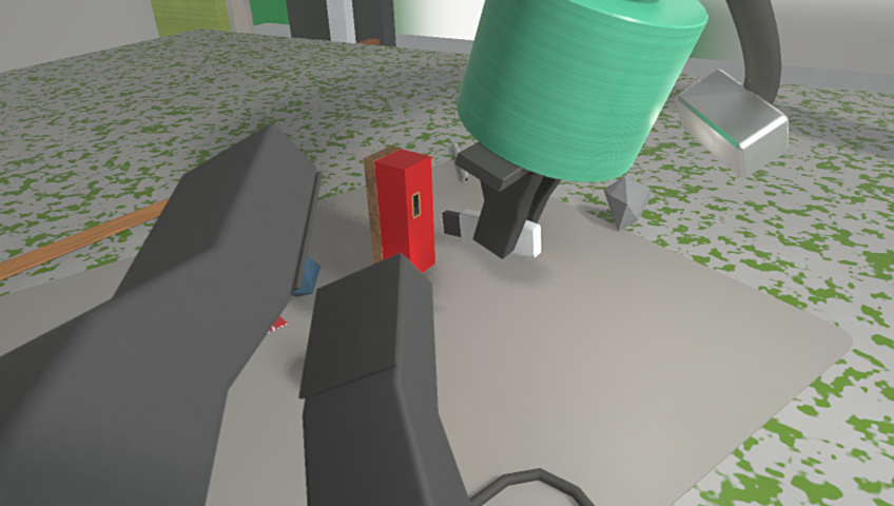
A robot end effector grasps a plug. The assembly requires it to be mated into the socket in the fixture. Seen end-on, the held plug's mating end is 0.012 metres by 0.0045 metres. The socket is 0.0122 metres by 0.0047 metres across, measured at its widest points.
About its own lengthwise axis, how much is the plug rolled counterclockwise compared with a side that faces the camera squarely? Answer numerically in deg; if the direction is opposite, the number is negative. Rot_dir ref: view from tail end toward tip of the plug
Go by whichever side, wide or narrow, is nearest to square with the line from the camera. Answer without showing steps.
+30

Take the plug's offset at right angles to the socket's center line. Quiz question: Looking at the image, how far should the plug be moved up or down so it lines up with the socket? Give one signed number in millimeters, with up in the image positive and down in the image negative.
+4 mm

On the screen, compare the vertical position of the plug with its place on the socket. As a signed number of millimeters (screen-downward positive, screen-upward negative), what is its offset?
+4 mm

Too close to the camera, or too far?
Too far.

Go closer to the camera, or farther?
Closer.

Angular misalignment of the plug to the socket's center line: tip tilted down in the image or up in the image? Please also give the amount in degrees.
Down, 5°

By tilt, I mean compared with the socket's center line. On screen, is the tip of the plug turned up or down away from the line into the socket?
down
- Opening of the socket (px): [416, 205]
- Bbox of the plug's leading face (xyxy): [441, 209, 448, 233]
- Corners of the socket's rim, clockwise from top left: [412, 196], [418, 193], [419, 213], [414, 217]

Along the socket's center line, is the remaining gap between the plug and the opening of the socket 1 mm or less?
No
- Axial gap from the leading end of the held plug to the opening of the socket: 19 mm
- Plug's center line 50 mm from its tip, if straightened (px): [529, 248]
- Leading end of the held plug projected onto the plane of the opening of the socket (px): [417, 212]
